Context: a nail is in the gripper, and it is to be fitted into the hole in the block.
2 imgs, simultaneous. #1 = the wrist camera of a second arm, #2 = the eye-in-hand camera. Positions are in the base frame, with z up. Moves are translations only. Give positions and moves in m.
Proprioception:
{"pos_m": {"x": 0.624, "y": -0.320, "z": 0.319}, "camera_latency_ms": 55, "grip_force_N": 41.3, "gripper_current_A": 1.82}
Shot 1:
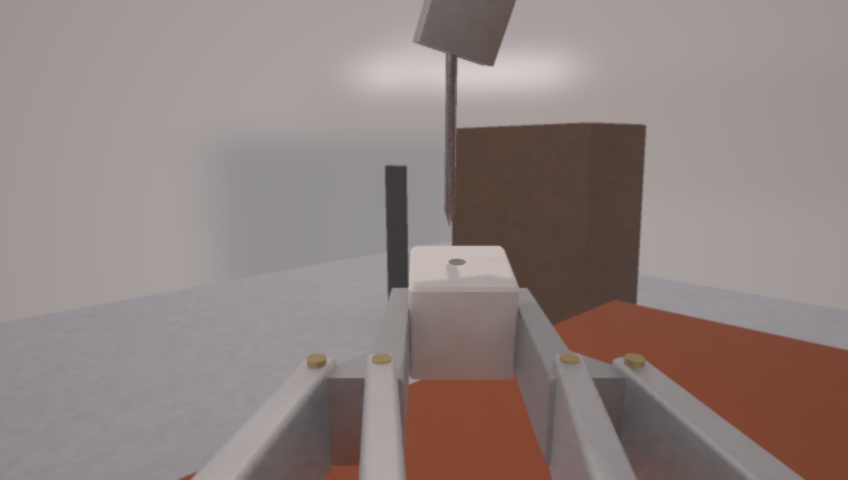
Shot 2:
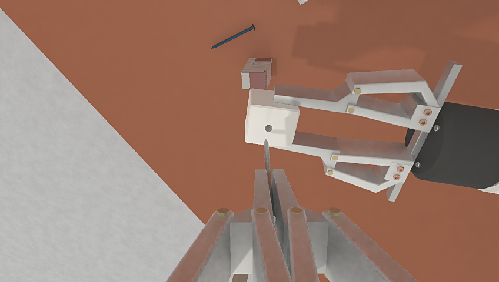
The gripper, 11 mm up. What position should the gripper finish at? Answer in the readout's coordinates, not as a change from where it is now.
{"x": 0.624, "y": -0.320, "z": 0.330}
